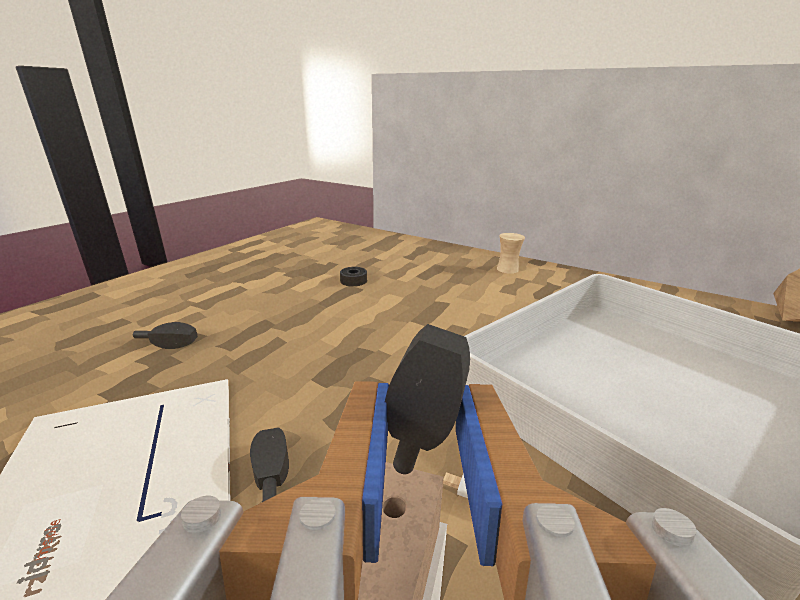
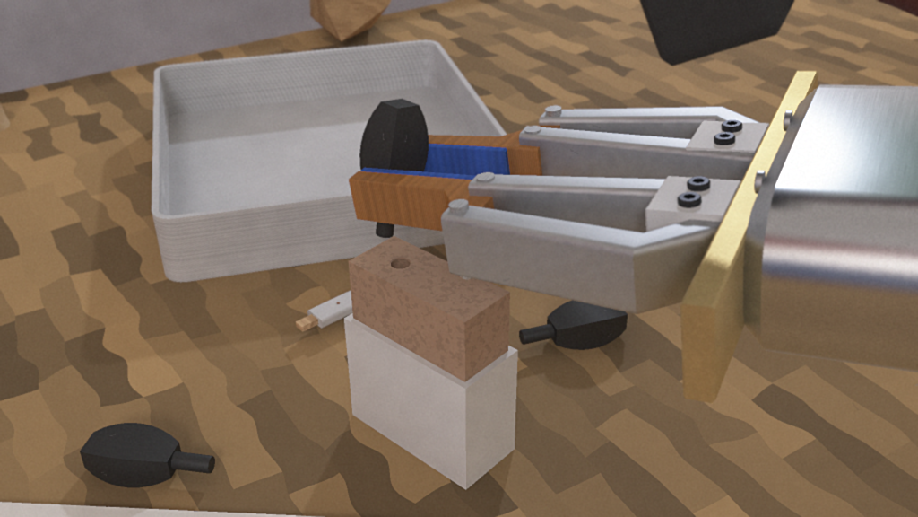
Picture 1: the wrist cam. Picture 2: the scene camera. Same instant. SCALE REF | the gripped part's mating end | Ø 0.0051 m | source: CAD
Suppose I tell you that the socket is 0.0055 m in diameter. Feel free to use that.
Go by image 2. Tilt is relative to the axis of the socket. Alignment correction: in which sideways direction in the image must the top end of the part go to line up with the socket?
Left
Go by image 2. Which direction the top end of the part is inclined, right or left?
It is inclined to the right.
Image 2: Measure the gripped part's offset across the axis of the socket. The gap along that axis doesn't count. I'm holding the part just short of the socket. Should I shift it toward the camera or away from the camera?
I should shift it toward the camera.
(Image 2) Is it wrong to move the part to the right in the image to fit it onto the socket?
No
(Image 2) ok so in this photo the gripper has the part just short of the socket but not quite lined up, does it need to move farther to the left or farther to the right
farther to the right
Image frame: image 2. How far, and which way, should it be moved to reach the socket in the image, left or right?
4.1 mm right
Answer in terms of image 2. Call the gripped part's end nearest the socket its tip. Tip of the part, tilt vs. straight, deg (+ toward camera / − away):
7°
